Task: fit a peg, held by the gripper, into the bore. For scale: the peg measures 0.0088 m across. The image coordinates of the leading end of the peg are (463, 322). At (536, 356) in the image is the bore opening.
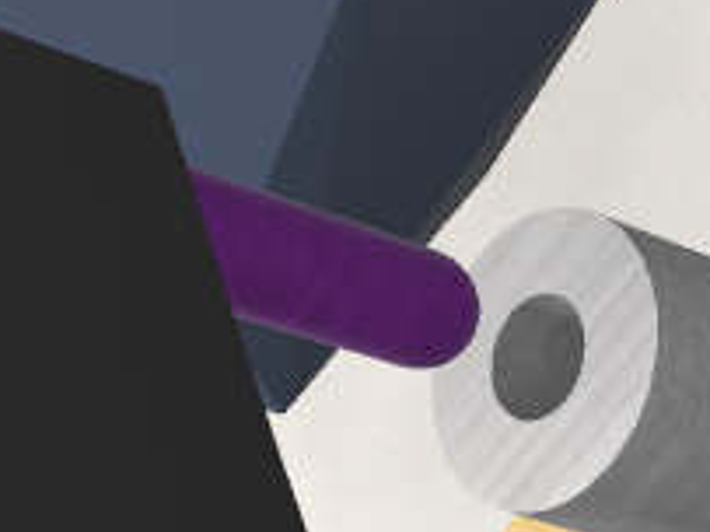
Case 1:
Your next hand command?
Shift the peg 0.6 mm down in the image and 0.5 mm closer to the camera. Then guide it straight in.

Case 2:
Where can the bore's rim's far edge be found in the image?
(495, 342)

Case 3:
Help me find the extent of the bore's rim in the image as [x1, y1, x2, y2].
[490, 293, 585, 420]

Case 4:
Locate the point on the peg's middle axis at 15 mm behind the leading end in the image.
(296, 268)

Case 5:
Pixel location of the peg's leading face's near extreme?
(480, 328)

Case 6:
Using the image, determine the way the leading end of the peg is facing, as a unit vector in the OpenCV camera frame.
[0.88, 0.31, 0.36]

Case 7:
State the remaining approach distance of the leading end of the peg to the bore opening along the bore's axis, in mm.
6.8 mm

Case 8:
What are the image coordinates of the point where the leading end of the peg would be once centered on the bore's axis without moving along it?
(465, 332)

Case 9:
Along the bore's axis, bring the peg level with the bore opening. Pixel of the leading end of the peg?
(534, 346)
